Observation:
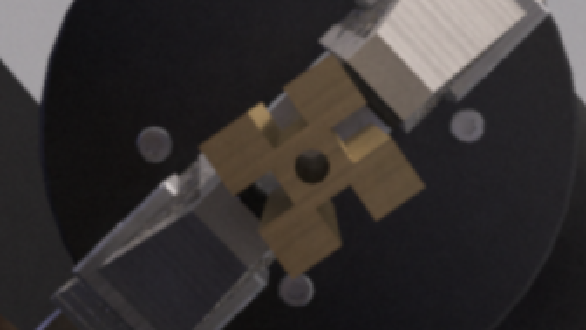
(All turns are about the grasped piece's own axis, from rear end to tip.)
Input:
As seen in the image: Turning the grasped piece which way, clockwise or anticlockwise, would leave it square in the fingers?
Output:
Anticlockwise
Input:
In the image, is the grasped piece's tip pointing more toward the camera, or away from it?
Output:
Toward
